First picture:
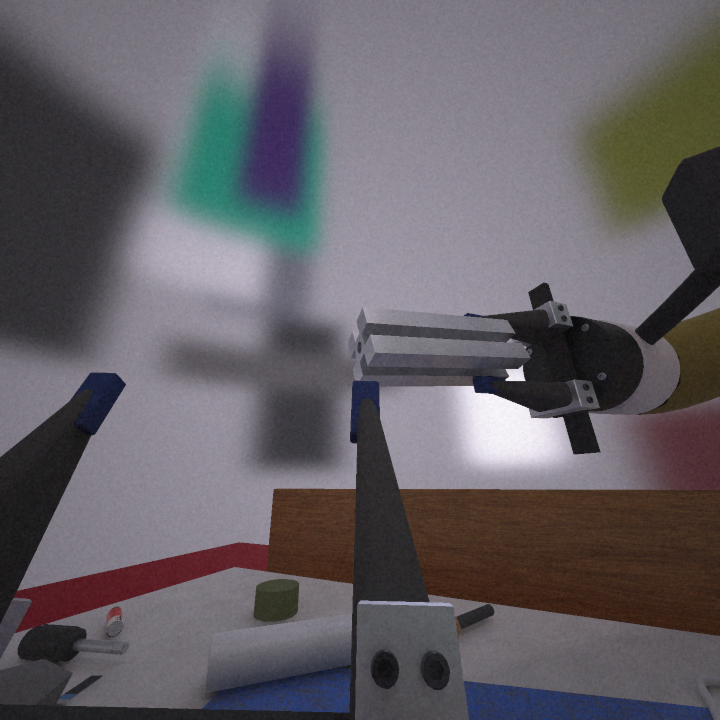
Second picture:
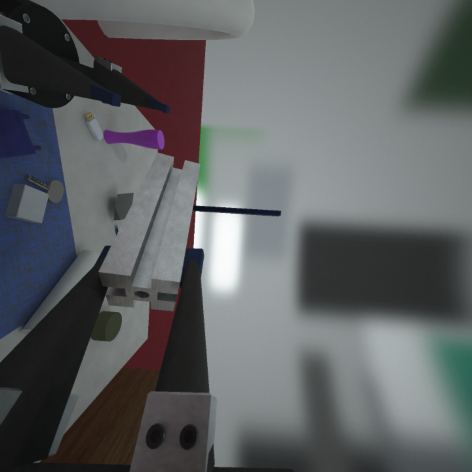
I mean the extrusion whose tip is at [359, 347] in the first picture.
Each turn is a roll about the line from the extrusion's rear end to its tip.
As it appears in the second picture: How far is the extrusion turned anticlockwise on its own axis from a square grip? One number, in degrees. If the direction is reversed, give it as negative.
-16
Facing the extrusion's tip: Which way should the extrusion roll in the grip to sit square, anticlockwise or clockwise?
clockwise
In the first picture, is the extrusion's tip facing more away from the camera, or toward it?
toward
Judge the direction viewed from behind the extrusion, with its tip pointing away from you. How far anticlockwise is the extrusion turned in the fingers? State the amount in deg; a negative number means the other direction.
-16
